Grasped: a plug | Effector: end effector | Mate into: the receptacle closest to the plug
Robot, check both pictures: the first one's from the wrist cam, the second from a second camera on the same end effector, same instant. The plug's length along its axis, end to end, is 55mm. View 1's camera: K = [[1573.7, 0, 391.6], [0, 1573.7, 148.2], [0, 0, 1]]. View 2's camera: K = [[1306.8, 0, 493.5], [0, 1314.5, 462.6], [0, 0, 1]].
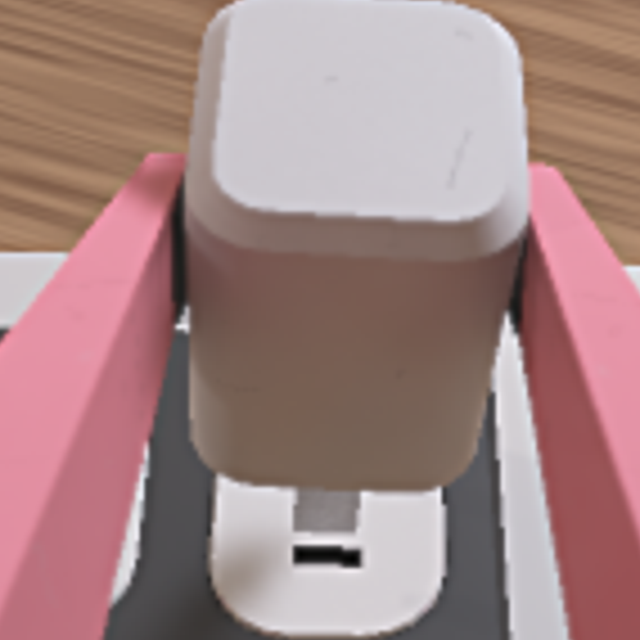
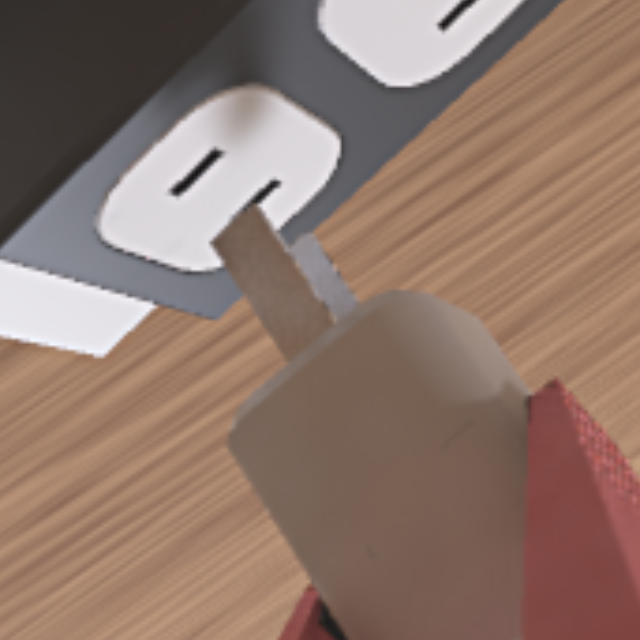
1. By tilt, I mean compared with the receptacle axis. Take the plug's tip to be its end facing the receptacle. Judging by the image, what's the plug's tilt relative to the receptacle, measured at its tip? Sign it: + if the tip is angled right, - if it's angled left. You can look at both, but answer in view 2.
2°

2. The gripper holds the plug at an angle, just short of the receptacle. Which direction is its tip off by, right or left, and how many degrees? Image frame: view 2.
Right, 2 degrees

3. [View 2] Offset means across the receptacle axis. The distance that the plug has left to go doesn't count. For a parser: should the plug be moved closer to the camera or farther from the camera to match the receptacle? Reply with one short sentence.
It should be moved farther from the camera.

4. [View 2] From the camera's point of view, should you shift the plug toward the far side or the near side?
The far side

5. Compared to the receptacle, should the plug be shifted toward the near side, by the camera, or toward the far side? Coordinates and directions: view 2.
Toward the far side, 1.1 mm.
